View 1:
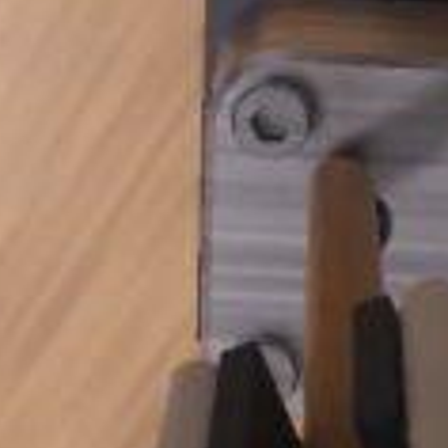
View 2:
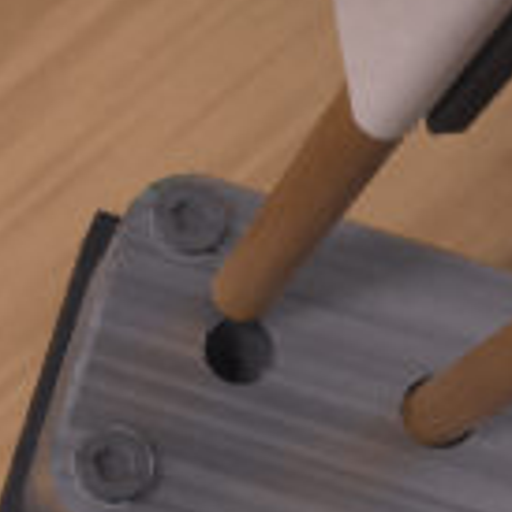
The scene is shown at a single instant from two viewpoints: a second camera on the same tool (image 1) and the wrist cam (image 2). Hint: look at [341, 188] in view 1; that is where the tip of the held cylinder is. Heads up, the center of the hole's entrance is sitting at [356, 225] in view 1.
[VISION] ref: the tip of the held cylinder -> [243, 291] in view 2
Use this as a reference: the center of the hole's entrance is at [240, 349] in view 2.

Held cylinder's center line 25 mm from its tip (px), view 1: [344, 283]
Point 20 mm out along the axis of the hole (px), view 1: [360, 318]
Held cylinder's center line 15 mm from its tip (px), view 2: [293, 222]
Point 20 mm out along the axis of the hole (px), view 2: [303, 279]
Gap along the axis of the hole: 2.5 mm
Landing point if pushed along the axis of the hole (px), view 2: [236, 299]
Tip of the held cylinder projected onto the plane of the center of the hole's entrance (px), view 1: [340, 178]

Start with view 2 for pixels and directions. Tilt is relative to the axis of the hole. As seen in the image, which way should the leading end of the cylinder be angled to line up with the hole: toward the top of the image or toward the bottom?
top

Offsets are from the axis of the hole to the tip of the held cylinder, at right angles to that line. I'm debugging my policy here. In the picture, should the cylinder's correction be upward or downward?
Downward

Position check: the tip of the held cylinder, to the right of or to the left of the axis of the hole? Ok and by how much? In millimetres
Left, 0.2 mm

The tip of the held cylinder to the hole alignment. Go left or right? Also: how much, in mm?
Right, 0.2 mm

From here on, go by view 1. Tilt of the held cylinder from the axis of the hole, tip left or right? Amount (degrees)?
0°

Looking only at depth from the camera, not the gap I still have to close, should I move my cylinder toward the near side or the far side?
Toward the far side.
